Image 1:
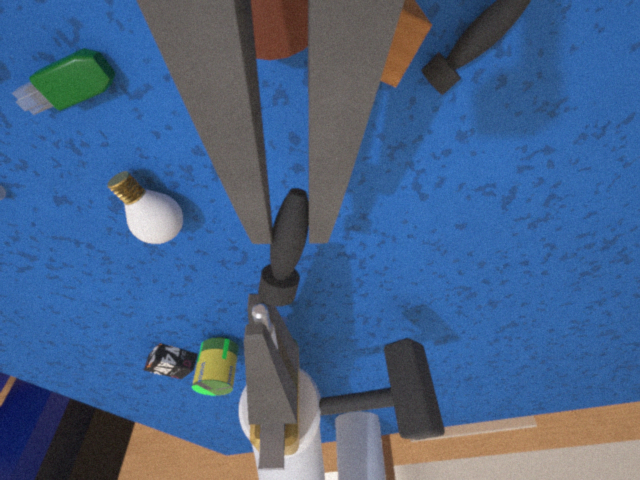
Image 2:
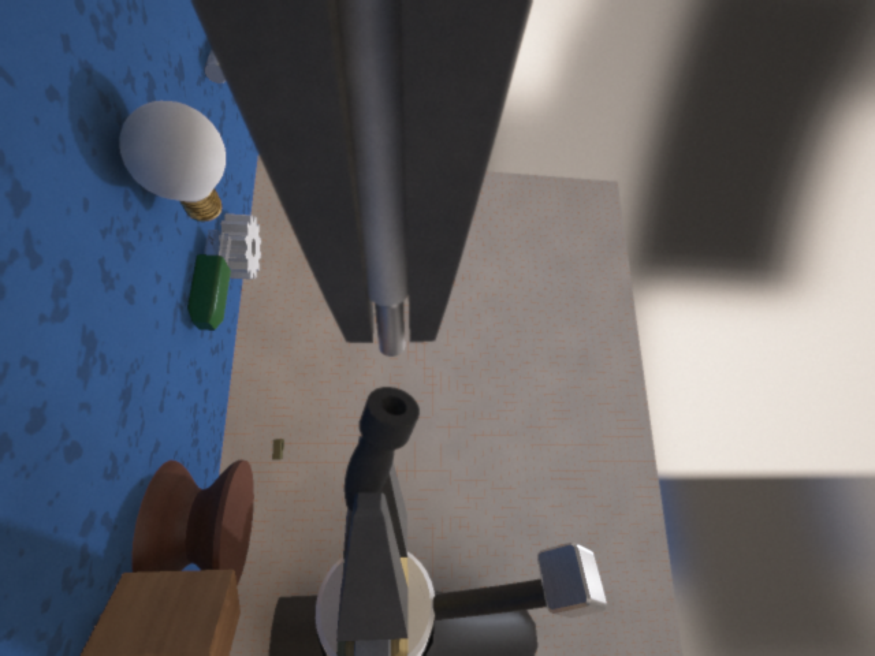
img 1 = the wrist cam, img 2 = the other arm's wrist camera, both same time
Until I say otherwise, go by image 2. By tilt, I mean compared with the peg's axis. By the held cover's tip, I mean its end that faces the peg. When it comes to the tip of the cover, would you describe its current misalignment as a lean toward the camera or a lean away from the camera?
Away

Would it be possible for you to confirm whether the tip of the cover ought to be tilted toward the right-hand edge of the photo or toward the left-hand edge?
It ought to be tilted toward the left-hand edge.

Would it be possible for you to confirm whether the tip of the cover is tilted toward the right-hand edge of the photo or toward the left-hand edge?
It is tilted toward the right-hand edge.

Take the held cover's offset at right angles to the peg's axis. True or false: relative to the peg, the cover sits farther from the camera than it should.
False

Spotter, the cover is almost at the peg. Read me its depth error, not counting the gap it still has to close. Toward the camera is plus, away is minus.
+8.9 mm
